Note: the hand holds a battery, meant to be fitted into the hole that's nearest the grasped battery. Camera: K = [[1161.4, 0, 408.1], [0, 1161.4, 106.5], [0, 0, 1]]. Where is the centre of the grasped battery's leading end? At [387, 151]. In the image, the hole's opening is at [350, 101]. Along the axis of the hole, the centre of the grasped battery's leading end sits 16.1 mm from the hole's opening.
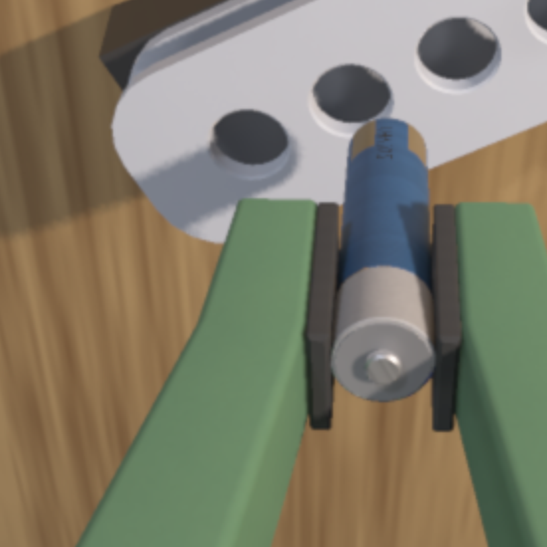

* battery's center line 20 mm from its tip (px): [385, 232]
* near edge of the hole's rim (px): [352, 66]
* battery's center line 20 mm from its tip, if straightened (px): [385, 244]
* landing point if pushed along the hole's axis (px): [388, 91]
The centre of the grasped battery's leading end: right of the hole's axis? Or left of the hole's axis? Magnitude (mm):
5.4 mm right
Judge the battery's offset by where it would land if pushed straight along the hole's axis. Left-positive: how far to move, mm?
5.4 mm
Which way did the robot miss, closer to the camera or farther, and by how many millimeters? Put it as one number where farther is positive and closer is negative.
-2.0 mm
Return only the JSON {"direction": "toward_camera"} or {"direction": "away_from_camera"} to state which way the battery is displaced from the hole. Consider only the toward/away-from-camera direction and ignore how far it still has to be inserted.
{"direction": "toward_camera"}
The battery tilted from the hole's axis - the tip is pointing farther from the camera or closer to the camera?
farther
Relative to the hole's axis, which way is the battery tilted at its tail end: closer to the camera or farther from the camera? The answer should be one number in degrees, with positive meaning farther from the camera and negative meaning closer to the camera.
-5
